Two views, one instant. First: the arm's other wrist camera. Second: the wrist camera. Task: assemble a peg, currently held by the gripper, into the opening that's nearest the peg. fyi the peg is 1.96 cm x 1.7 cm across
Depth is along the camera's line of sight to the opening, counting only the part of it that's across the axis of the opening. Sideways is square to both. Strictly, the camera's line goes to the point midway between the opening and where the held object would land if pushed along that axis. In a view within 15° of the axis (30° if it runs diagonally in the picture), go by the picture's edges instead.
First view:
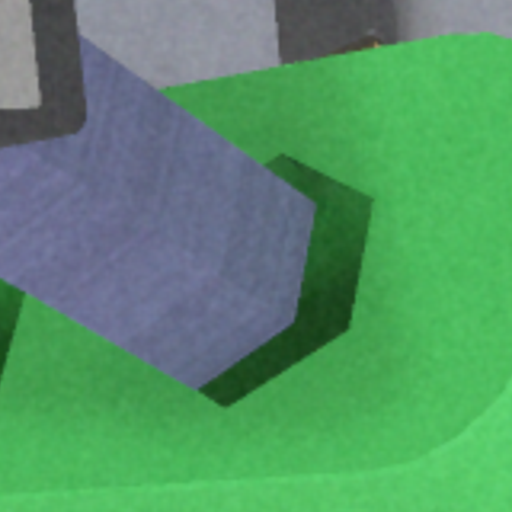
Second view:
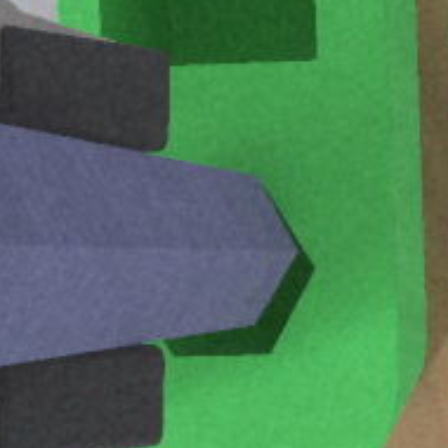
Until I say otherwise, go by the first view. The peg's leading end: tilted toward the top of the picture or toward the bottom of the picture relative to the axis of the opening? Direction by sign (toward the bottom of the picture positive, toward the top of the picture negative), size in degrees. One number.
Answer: -6

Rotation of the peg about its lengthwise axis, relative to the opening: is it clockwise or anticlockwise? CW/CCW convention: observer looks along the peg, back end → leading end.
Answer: clockwise

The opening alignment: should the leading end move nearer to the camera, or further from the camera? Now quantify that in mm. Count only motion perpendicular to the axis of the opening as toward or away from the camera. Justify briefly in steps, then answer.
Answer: The first view: leading end at [219, 273], opening at [254, 276]
The second view: leading end at [214, 249], opening at [218, 271]
Let g be the gap along the axis, d the offset away from the first view's camera, and s the offset downward in the first view
s ≈ 1.6 mm
In the first view it looks 2.2 mm out along the axis: 0.71 g + 0.7 d = 2.2
In the second view it looks -0.6 mm out along the axis: 0.22 g - 0.83 d + 0.52 s = -0.6
Solving: g = 1.1 mm, d = 2.0 mm
So: nearer, 2.0 mm
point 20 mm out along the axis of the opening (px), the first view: [107, 143]
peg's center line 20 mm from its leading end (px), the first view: [49, 162]
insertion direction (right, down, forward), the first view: [0.51, 0.55, 0.66]
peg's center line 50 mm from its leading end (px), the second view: [39, 246]
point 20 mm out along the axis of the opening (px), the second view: [177, 286]
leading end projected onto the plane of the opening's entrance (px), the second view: [216, 248]
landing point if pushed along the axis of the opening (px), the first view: [227, 280]
